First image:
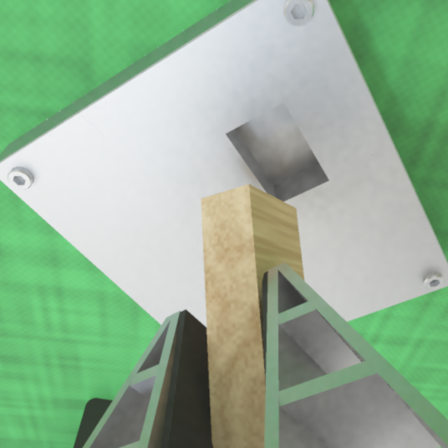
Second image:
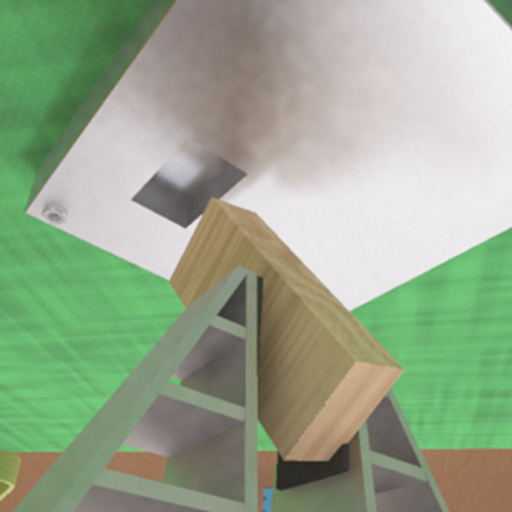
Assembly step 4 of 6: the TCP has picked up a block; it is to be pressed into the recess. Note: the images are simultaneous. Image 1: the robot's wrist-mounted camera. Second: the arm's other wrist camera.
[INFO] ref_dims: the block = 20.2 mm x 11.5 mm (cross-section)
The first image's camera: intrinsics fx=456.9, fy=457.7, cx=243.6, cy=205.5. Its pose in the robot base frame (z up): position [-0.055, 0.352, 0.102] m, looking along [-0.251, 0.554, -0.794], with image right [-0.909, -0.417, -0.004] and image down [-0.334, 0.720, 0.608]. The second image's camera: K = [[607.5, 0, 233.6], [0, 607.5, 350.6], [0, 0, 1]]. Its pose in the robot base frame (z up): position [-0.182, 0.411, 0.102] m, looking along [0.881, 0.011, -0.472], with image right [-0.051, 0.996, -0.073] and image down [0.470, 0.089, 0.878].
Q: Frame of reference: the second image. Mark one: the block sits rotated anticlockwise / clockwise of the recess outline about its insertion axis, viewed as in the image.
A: anticlockwise
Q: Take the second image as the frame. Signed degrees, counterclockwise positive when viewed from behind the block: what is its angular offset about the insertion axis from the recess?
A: +3
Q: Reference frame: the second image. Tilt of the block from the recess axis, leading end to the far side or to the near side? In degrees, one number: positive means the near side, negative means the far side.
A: -22
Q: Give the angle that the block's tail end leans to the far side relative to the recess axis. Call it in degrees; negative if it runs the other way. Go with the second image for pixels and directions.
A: -22
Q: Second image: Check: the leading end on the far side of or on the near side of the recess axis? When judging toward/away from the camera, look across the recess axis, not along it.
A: Far side
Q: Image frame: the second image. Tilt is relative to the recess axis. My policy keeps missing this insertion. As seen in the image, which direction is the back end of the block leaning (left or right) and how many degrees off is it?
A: Right, 27 degrees
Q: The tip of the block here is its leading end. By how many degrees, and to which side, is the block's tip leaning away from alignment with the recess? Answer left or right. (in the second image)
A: 27 degrees, left
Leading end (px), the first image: (251, 203)
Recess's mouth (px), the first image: (279, 158)
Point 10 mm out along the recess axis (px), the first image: (281, 182)
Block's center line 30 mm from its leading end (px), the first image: (263, 350)
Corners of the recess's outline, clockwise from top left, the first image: (225, 133), (283, 102), (329, 180), (275, 205)
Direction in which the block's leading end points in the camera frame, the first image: [-0.07, -0.95, 0.32]
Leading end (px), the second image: (211, 247)
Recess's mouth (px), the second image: (186, 187)
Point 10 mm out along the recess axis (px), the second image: (181, 224)
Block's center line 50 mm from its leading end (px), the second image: (342, 413)
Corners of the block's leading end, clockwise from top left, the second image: (211, 196), (255, 212), (212, 291), (168, 281)
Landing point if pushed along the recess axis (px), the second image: (216, 203)
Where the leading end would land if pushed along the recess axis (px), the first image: (250, 172)
